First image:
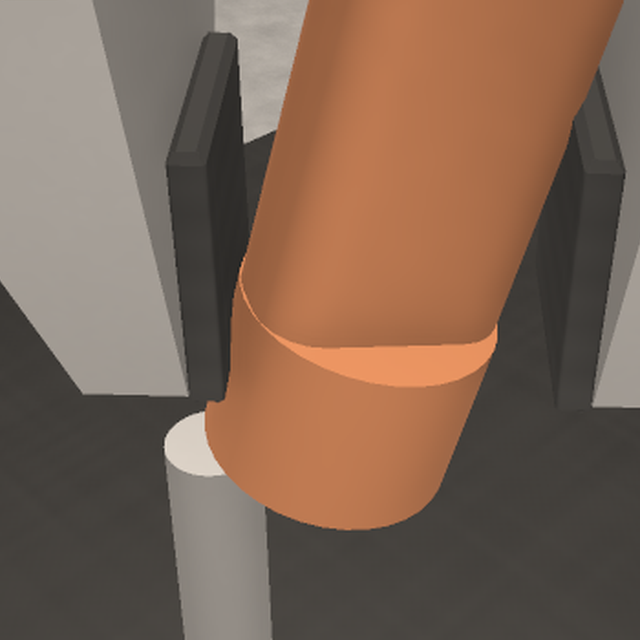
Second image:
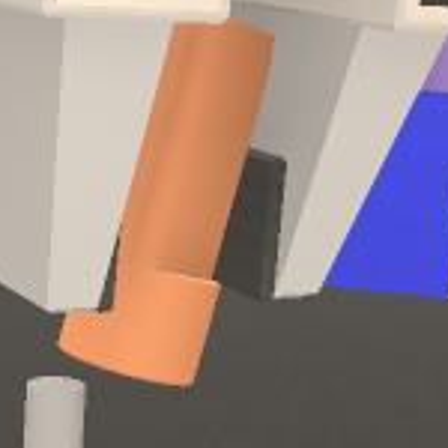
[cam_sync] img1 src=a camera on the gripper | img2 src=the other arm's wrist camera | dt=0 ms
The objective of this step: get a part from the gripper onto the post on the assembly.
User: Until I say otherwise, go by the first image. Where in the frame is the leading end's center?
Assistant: x=324, y=440

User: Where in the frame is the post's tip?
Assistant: x=213, y=442

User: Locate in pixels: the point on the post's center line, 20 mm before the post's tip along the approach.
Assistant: x=189, y=140

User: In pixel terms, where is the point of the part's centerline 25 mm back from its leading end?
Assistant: x=451, y=46

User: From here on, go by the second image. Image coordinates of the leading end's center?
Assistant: x=124, y=365

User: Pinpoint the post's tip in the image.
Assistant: x=56, y=384

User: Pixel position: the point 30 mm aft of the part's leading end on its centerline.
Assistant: x=207, y=74

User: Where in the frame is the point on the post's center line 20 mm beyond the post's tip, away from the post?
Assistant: x=68, y=182

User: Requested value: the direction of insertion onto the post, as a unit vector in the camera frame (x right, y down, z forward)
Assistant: [-0.07, 0.99, 0.12]

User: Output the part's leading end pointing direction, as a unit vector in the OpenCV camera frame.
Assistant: [-0.27, 0.96, -0.01]

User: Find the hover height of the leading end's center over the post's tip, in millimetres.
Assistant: 1.8 mm

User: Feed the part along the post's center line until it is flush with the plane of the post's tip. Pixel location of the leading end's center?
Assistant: x=123, y=383

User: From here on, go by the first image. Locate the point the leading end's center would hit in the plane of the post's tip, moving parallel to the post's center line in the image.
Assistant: x=325, y=463

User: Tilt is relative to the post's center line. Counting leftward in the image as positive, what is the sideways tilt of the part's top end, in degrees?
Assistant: -14°

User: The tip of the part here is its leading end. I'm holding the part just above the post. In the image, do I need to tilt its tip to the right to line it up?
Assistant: Yes

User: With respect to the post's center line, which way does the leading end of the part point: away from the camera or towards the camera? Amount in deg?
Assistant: away, 2°

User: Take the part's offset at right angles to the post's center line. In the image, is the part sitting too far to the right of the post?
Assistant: Yes

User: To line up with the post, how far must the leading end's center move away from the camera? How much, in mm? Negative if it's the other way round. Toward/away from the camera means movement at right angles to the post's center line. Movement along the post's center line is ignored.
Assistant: 2.4

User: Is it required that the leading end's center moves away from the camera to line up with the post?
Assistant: yes

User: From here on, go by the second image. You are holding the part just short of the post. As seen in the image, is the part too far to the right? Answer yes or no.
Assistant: Yes
